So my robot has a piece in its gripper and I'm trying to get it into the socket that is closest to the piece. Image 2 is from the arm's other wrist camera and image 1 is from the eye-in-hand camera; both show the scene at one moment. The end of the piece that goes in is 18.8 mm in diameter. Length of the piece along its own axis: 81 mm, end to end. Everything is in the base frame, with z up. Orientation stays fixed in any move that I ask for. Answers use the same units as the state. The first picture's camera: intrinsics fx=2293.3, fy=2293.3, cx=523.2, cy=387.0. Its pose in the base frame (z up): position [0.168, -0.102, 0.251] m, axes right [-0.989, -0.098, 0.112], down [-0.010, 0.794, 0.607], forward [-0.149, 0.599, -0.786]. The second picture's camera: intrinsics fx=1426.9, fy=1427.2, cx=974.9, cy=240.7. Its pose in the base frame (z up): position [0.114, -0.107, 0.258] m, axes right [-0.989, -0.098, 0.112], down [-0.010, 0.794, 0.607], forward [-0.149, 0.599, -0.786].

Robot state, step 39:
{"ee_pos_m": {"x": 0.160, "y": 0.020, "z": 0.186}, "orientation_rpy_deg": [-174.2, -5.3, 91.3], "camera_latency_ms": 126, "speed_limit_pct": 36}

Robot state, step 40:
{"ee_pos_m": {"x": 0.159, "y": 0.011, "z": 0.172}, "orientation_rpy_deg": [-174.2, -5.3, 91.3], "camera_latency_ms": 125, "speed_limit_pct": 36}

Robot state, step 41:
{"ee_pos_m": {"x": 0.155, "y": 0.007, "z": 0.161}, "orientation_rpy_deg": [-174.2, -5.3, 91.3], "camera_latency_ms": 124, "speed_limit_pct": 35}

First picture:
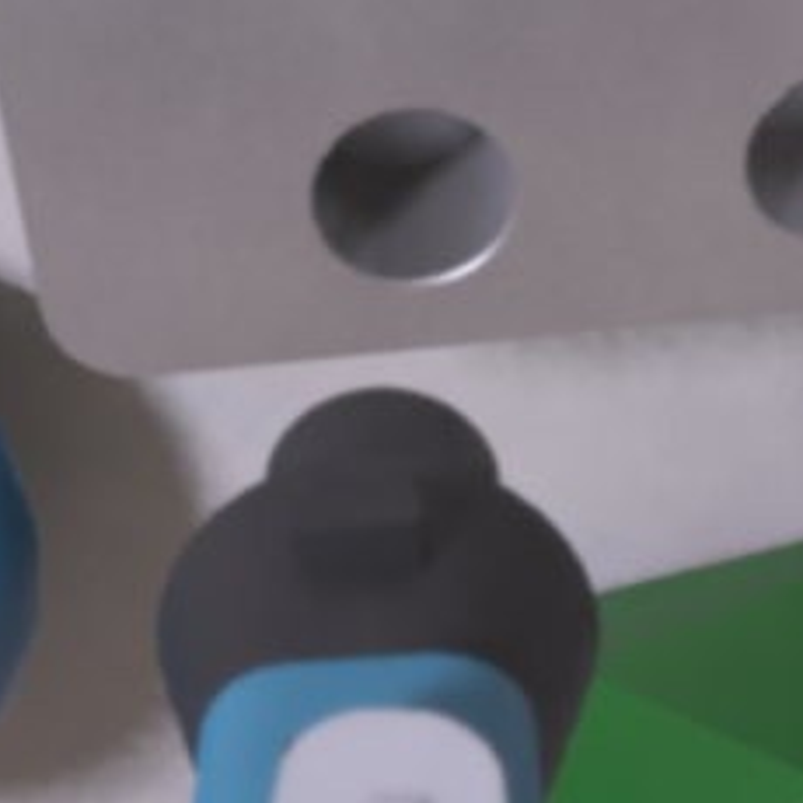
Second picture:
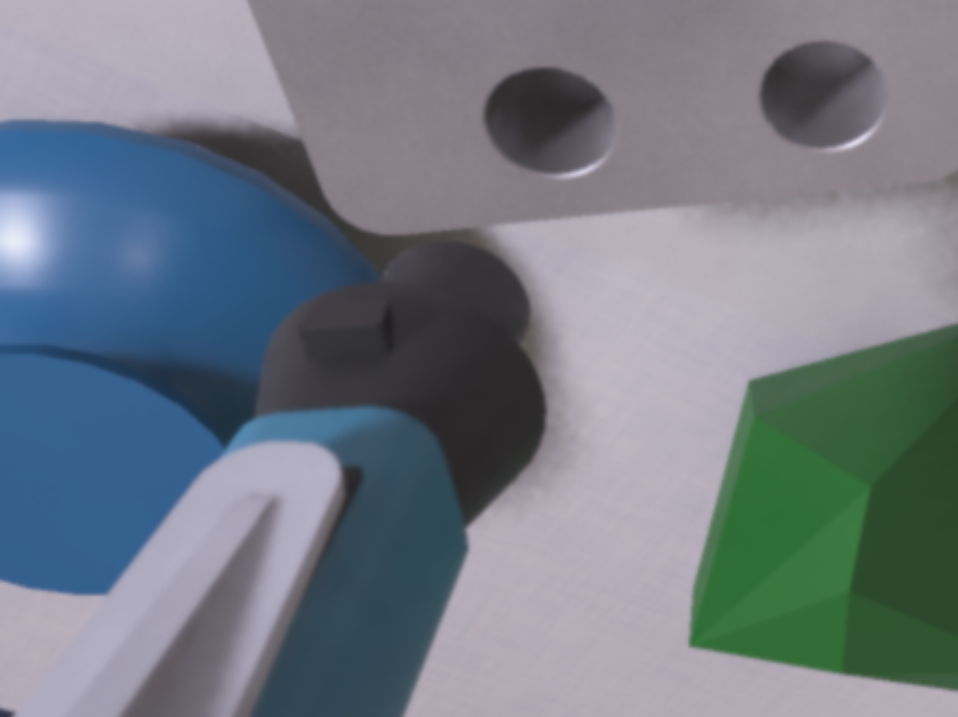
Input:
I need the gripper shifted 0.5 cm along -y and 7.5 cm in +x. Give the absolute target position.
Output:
{"x": 0.230, "y": 0.002, "z": 0.161}

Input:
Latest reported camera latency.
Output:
124 ms

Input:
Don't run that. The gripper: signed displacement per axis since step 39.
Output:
{"x": -0.005, "y": -0.013, "z": -0.025}
